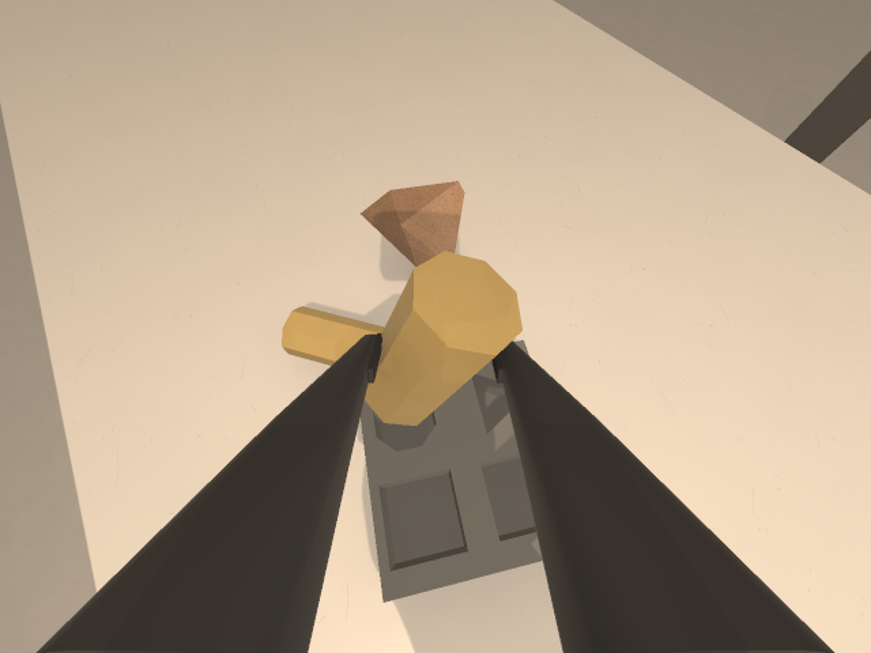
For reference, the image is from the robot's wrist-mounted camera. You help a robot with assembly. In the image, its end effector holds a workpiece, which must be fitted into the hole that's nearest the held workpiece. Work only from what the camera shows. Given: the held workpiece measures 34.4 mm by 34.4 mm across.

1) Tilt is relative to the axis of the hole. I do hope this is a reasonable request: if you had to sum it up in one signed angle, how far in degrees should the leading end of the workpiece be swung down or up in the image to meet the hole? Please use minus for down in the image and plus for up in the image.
+5°
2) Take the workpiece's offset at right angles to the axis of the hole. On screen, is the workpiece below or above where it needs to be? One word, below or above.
below
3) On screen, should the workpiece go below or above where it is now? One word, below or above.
above
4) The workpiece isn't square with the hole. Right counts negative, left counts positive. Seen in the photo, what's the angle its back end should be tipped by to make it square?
21°
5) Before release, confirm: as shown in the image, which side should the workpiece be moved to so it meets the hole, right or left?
Left
